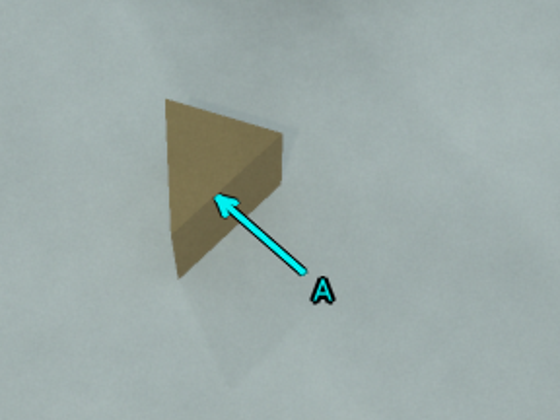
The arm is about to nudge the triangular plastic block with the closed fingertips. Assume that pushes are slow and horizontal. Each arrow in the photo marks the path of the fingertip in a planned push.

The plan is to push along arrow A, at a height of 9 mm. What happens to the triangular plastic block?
It slides along with almost no turn.
